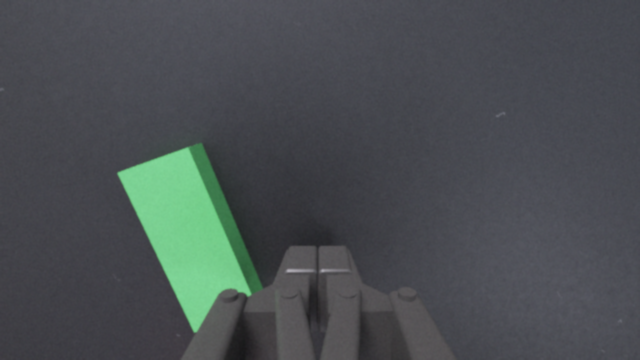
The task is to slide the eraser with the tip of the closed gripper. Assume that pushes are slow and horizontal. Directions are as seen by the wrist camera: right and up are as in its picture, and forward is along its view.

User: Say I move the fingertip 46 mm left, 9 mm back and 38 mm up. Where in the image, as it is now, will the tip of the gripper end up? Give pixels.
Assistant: (179, 165)

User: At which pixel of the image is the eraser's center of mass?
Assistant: (197, 238)

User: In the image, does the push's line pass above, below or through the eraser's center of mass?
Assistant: Above it

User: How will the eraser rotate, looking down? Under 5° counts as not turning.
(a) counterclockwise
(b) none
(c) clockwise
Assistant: a
